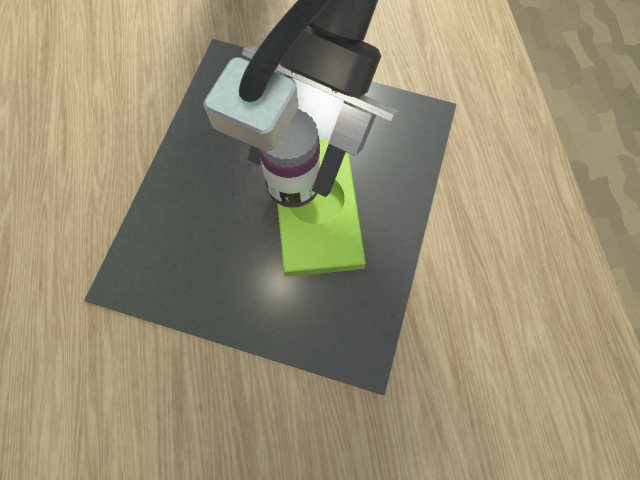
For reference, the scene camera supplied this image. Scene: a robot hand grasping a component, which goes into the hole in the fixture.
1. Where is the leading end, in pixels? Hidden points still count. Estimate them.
(293,184)
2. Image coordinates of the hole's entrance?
(315,197)
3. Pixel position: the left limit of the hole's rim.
(287,197)
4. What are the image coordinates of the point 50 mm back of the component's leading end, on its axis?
(290,155)
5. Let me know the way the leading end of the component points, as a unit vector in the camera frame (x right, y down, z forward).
[0.00, 0.37, 0.93]
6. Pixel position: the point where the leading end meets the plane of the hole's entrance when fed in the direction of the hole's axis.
(293,188)
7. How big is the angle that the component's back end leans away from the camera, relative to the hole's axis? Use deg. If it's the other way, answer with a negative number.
0
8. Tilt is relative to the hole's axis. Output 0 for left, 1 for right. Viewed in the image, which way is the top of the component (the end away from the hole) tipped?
0
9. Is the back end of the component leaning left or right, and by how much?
Left, 2°
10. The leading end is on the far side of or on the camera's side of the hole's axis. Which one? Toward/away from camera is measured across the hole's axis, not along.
Far side
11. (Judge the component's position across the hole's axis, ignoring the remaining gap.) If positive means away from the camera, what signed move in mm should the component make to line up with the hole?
-9.5 mm
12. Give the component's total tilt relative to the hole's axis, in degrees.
2 deg
